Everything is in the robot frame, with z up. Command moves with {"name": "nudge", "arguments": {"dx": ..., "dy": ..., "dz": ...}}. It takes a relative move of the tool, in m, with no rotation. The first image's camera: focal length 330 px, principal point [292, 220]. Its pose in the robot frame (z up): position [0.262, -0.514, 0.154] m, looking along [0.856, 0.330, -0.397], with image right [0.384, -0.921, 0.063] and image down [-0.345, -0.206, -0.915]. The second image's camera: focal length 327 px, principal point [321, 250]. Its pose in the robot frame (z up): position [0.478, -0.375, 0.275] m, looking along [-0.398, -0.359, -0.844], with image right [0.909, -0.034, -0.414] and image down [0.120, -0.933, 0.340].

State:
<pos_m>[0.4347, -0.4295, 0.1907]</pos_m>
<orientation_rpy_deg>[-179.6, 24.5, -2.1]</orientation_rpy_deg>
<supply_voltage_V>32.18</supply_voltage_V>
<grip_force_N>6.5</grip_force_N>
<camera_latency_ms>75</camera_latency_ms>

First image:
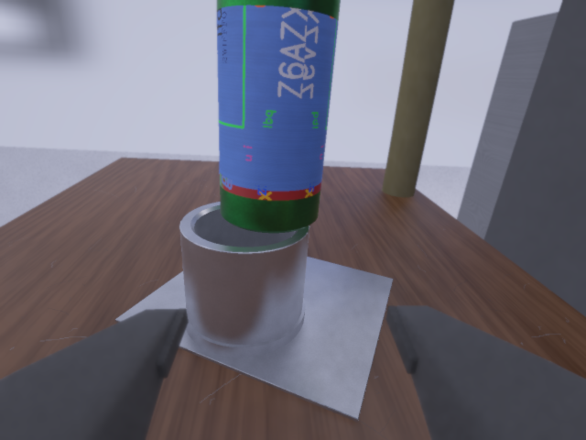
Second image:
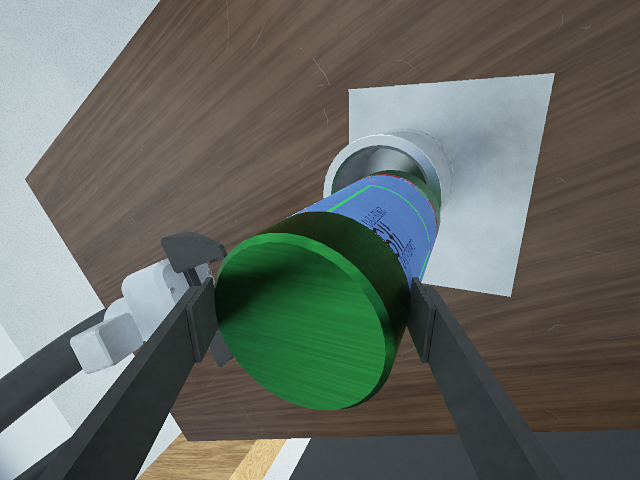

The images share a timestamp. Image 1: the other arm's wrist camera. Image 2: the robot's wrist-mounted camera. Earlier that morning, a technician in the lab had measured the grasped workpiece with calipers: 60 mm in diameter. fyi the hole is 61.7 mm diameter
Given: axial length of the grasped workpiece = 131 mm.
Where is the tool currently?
[0.4347, -0.4295, 0.1907]
